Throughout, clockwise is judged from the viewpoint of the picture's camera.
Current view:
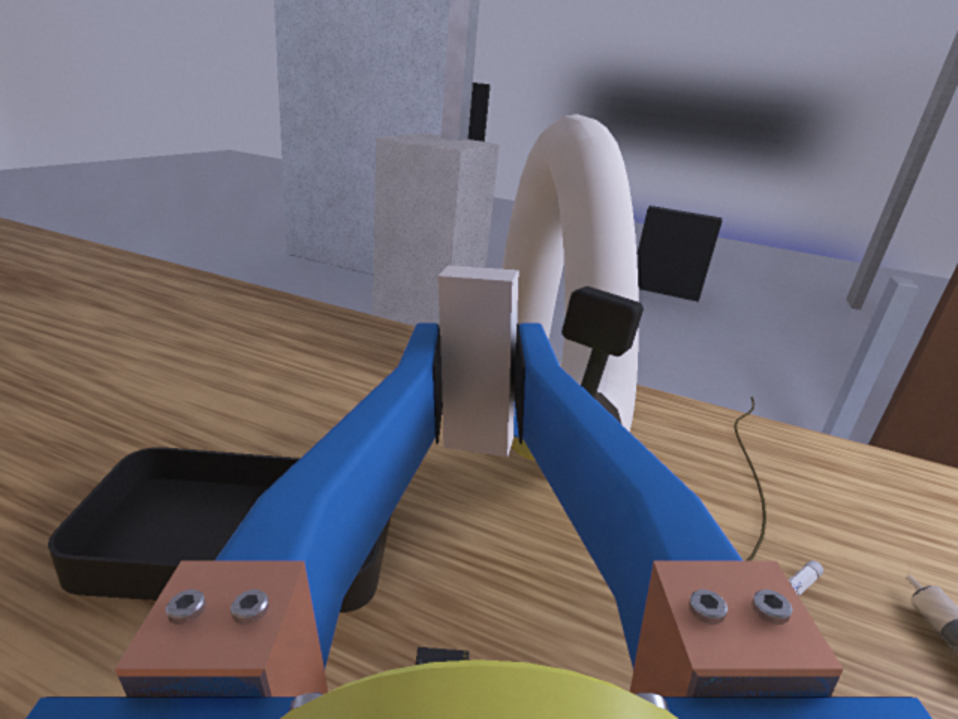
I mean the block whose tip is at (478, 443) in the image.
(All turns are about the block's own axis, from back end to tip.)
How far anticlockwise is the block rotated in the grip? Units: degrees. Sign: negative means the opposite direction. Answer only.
-13
